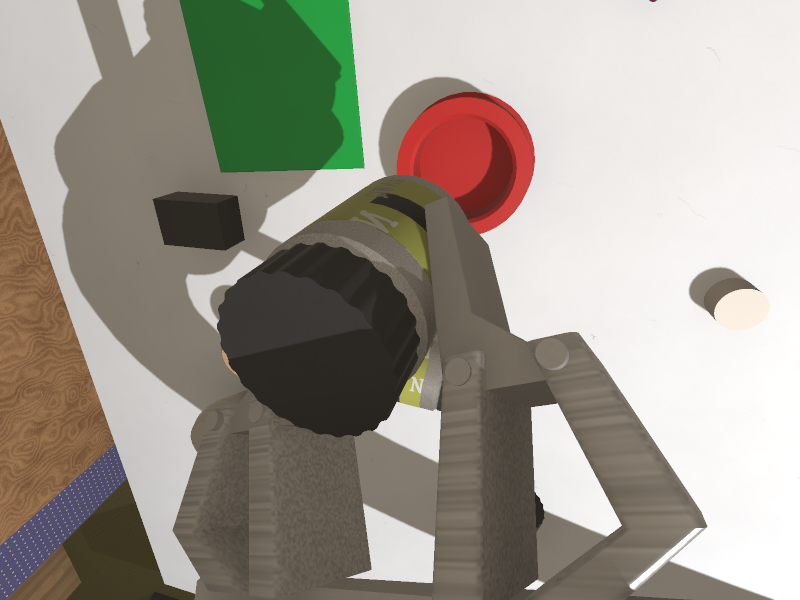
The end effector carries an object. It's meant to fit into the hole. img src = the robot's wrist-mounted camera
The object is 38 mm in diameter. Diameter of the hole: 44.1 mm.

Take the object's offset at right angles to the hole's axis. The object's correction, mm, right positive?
6.3 mm
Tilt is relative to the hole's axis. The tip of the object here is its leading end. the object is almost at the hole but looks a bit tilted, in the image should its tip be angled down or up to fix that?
its tip should be angled down.
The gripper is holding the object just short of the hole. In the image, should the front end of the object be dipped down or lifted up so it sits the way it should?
down
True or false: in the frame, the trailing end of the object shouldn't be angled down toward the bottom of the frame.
True
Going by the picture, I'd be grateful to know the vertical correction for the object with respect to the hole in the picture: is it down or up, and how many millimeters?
Up, 6.5 mm
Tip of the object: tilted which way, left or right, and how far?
6° to the right
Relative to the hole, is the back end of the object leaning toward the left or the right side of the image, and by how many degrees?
Toward the left side, 6 degrees
